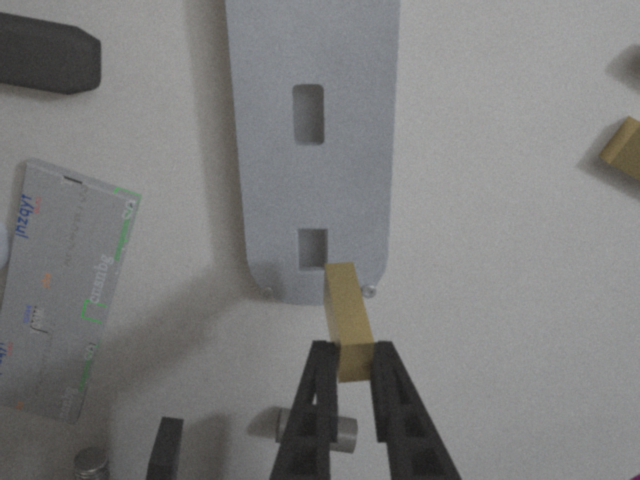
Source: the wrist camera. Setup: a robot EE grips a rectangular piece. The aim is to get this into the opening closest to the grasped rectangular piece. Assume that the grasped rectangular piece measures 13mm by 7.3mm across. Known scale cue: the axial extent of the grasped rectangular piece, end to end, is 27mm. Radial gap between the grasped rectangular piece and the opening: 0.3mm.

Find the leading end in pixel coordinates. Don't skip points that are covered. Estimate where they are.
(337, 281)
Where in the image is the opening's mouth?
(311, 251)
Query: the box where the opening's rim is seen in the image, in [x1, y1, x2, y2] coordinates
[297, 230, 325, 272]
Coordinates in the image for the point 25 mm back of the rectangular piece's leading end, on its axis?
(354, 357)
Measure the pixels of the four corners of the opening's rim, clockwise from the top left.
(297, 231), (325, 230), (325, 271), (299, 272)
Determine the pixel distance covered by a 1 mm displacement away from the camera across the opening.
3.0
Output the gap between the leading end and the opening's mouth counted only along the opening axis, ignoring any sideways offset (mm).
19.5 mm
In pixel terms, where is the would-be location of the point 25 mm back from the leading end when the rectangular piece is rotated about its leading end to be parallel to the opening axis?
(341, 342)
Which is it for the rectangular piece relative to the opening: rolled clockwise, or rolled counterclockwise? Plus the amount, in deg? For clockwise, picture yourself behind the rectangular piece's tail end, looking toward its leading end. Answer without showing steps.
clockwise, 1.7°
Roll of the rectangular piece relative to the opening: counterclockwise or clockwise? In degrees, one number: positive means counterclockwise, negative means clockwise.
-1.7
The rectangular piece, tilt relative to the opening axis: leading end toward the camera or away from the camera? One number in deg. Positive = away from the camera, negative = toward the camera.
-11.0
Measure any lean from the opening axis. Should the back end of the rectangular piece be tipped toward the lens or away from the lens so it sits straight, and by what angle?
Toward the lens, 11.0°
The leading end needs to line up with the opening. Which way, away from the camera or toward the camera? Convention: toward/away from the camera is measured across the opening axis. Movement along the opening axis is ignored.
away
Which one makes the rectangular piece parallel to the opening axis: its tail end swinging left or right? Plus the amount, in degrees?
left, 6.5°
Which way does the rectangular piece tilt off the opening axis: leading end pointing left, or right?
left
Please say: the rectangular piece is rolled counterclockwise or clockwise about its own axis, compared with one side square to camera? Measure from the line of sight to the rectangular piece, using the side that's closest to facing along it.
clockwise
